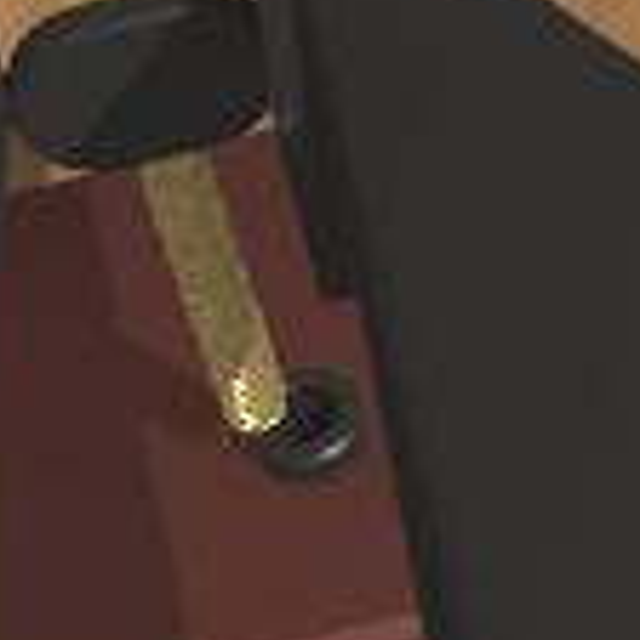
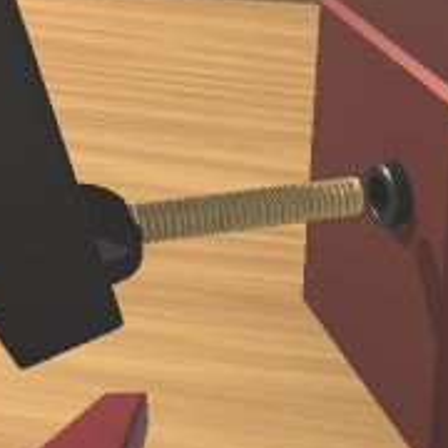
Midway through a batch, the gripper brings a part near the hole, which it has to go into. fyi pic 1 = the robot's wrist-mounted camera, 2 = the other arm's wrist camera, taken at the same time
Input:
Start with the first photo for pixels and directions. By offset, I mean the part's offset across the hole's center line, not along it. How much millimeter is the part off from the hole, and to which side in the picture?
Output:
3.3 mm to the left
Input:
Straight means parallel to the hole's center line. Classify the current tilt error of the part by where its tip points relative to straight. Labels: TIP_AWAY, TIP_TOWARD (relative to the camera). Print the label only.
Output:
TIP_AWAY
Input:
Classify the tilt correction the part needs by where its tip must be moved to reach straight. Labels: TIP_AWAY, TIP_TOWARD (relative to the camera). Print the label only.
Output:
TIP_TOWARD
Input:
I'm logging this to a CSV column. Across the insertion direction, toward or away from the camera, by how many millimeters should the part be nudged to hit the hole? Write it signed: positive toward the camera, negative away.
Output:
-2.4
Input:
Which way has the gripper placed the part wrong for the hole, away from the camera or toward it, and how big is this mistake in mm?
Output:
Toward the camera, 2.4 mm.
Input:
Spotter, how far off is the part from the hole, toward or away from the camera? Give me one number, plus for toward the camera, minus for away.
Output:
+2.4 mm
